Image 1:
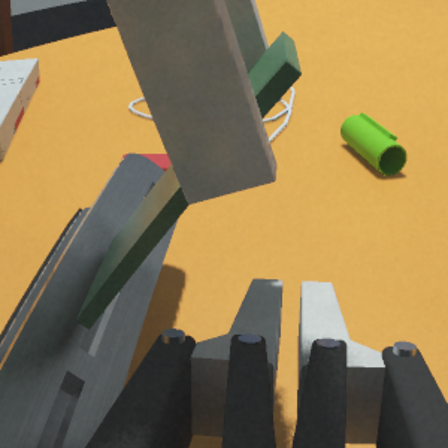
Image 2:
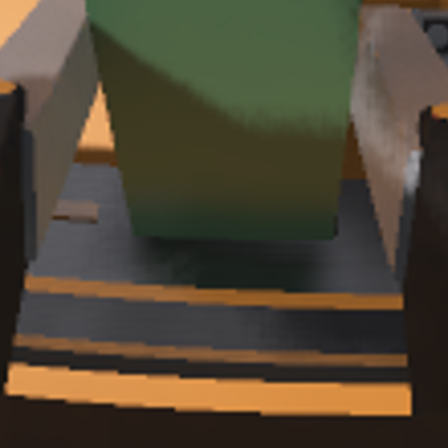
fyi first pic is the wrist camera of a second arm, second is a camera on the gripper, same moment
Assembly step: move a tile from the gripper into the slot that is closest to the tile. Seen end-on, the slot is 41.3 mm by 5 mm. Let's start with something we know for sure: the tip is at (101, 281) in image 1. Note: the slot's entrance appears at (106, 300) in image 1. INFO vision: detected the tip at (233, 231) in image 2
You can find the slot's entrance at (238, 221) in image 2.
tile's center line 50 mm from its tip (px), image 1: (215, 137)
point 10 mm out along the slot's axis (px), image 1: (126, 278)
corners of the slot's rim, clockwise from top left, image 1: (117, 254), (131, 264), (94, 357), (77, 345)
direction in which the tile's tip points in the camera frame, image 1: [-0.66, 0.68, 0.31]
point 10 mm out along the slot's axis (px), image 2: (240, 196)
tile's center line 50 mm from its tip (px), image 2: (226, 88)
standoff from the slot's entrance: 3.5 mm
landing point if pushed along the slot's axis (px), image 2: (232, 239)
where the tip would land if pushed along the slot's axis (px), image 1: (94, 289)
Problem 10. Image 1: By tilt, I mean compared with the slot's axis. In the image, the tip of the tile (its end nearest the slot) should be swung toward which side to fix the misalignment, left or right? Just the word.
left
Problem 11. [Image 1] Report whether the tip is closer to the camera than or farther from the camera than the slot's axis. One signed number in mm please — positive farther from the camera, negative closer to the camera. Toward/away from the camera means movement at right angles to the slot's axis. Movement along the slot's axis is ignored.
0.2
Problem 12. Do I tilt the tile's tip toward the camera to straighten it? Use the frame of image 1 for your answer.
No.
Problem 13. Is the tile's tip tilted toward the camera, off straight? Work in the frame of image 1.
Yes.
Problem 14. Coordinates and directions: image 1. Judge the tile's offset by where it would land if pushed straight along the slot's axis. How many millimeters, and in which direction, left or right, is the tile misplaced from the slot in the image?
4.5 mm, left
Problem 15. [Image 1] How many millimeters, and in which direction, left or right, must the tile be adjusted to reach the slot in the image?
4.5 mm, right
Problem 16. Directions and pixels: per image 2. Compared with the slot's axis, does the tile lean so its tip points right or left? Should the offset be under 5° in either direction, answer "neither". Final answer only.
neither
